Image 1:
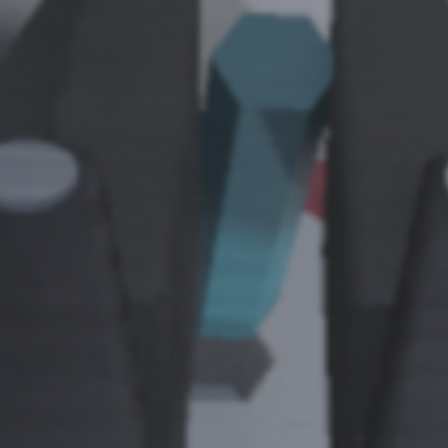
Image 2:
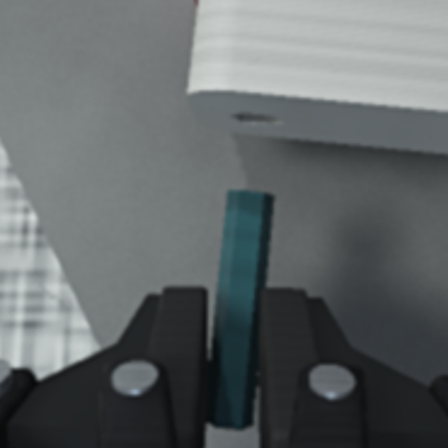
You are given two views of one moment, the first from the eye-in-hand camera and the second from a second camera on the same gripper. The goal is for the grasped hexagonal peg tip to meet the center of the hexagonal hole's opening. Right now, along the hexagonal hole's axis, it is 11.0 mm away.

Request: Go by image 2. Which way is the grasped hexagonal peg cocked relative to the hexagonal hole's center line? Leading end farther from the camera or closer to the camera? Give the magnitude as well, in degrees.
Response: 0°
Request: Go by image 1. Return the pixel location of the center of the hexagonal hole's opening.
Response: (219, 357)
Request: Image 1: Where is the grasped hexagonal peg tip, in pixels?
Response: (226, 298)
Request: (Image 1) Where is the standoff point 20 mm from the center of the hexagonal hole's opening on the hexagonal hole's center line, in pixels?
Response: (242, 241)
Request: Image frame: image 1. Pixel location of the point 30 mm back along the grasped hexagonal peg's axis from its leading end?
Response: (273, 71)
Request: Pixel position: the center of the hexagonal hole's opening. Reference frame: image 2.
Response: (255, 119)
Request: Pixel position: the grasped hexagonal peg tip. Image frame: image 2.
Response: (251, 192)
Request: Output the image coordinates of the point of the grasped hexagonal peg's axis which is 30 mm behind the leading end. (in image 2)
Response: (228, 413)
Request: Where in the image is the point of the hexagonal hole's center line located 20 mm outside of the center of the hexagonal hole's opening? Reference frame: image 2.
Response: (243, 254)
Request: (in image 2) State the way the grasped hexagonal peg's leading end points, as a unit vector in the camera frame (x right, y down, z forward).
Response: [0.11, -0.97, 0.22]
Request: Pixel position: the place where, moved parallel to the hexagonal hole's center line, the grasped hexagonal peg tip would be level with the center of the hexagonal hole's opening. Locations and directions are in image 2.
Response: (257, 119)
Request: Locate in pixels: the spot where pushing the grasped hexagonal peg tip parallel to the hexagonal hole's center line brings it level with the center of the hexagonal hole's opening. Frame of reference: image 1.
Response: (215, 357)
